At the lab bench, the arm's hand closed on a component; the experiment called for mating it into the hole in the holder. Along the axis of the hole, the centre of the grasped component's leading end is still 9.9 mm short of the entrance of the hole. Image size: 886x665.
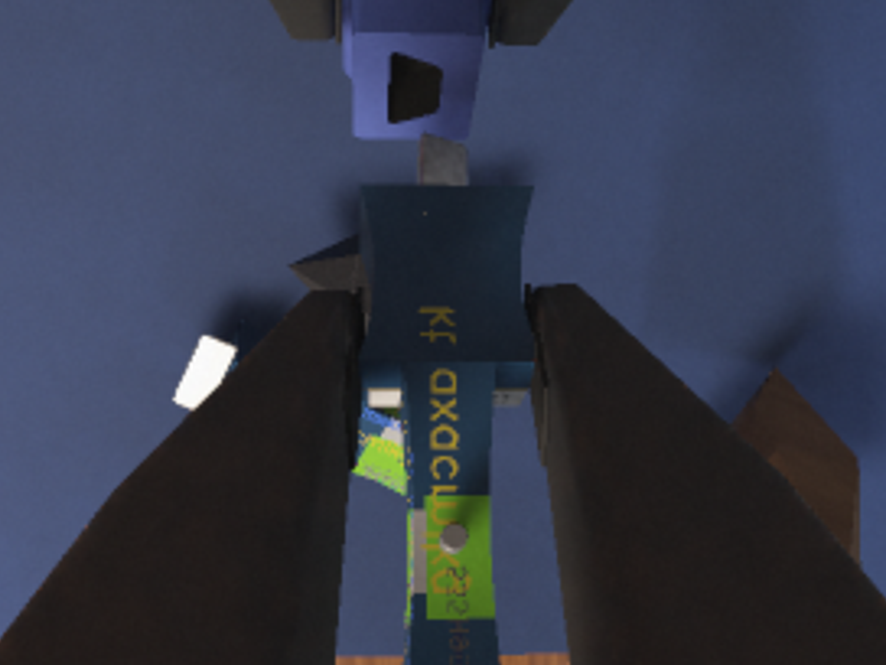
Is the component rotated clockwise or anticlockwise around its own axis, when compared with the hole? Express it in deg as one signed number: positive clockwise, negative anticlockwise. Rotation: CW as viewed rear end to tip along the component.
0

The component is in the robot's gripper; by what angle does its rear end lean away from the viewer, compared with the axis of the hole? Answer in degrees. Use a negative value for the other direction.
-1

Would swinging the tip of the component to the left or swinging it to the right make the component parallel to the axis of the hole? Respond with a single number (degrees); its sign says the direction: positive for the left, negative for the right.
-1

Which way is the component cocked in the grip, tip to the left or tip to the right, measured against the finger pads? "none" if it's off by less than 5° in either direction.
none

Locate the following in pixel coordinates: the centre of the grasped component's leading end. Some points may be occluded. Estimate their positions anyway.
[440, 165]

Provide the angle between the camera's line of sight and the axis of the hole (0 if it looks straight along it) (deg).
62

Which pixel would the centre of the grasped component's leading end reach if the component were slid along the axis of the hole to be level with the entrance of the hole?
[440, 88]
